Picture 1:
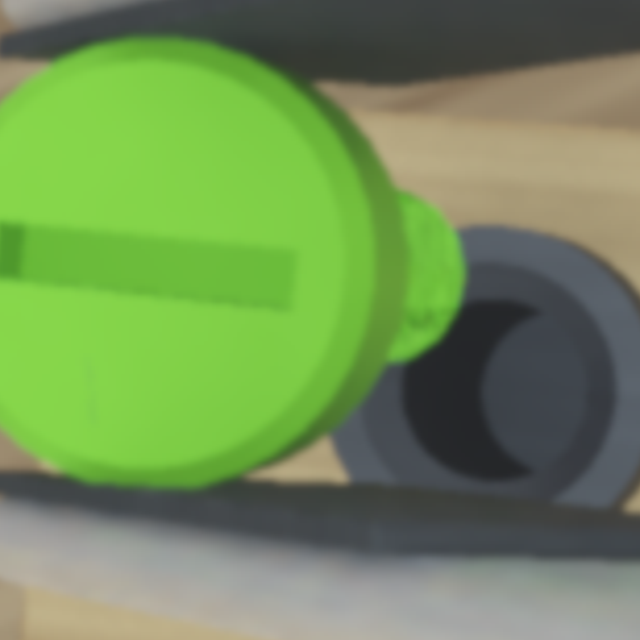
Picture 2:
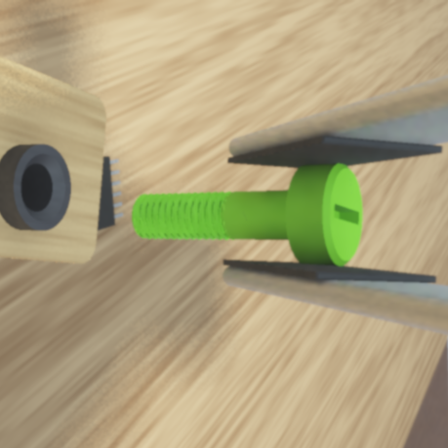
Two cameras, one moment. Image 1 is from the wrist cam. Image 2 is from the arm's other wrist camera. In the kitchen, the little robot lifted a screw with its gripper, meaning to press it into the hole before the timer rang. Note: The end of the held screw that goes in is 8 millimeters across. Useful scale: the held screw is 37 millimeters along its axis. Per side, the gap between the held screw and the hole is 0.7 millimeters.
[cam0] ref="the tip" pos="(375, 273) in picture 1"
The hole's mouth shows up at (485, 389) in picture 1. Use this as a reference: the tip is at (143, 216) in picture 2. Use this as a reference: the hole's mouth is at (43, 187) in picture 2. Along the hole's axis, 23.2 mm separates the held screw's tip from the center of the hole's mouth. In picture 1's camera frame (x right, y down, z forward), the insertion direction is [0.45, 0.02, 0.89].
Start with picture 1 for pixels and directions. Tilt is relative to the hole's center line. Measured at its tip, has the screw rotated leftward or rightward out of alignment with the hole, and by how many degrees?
Leftward, 2°

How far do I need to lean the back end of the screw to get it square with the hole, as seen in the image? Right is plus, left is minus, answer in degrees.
-2°

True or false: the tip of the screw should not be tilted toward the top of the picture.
True

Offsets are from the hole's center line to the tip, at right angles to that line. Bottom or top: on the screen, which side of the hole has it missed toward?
top

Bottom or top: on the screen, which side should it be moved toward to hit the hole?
bottom
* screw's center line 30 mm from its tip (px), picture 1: (193, 266)
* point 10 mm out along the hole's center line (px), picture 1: (439, 387)
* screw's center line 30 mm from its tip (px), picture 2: (305, 215)
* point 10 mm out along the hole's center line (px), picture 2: (85, 188)
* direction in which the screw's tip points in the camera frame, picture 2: [-0.82, -0.01, 0.57]
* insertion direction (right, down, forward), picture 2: [-0.84, -0.04, 0.54]
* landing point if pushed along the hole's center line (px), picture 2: (42, 213)
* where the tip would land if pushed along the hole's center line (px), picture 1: (489, 293)

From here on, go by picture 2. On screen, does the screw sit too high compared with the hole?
No

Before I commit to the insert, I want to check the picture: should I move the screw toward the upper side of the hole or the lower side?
Move it toward the upper side in the picture.
